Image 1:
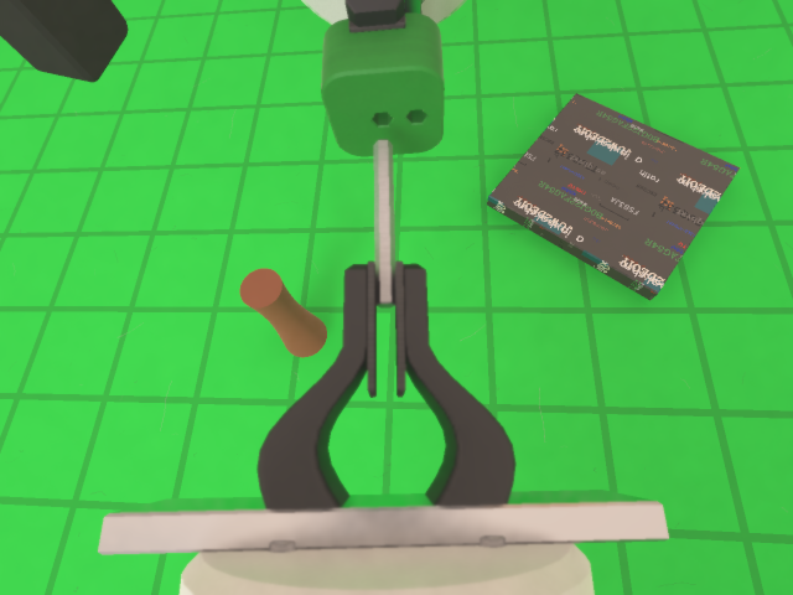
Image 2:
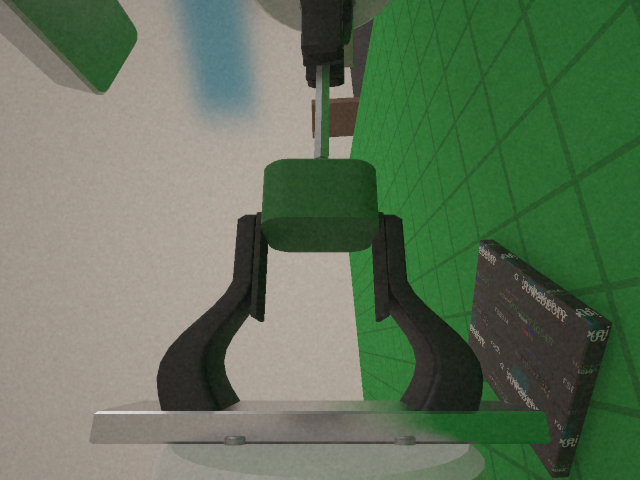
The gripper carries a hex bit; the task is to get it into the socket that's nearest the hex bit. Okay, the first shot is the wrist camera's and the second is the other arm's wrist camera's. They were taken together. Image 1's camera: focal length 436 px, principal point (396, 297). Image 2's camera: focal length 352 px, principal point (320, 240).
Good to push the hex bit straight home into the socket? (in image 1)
No. Turn the hex bit 6 degrees anticlockwise, as seen from its rear end. Then guide it straight in.
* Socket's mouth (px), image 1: (382, 120)
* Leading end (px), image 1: (383, 144)
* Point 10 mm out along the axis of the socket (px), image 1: (382, 153)
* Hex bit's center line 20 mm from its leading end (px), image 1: (384, 217)
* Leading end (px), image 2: (321, 161)
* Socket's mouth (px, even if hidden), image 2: (320, 182)
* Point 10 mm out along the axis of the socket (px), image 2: (320, 152)
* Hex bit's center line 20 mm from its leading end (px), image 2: (322, 104)
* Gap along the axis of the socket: 7.1 mm
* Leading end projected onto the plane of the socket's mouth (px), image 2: (321, 183)
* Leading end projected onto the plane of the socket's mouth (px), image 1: (382, 120)
